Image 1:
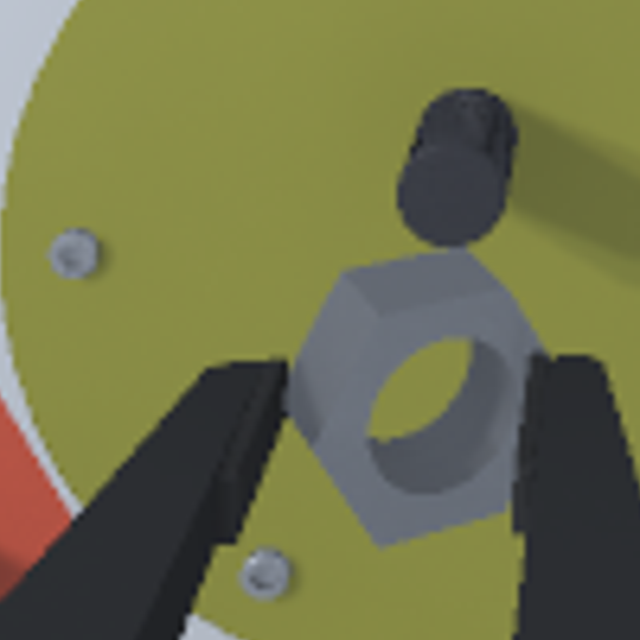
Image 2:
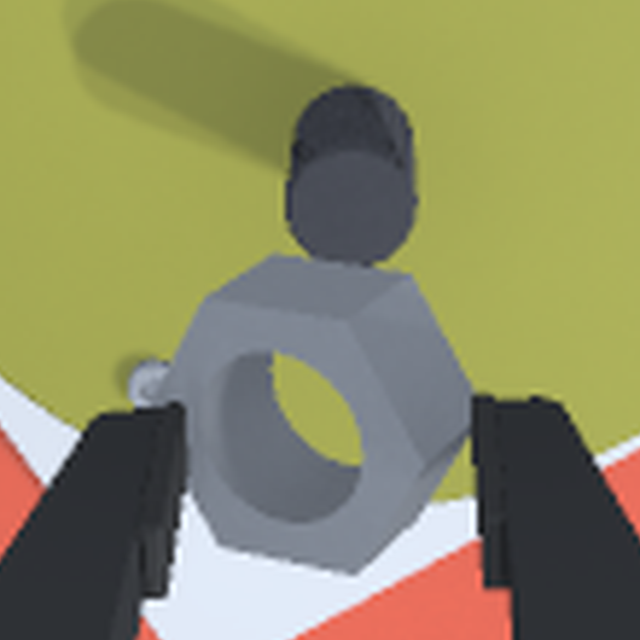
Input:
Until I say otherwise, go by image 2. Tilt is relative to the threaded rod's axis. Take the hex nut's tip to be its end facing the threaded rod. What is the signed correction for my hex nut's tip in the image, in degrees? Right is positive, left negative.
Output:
-27°

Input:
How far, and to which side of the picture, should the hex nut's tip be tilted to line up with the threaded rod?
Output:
27° to the left

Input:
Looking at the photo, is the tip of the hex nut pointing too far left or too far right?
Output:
It's pointing too far right.
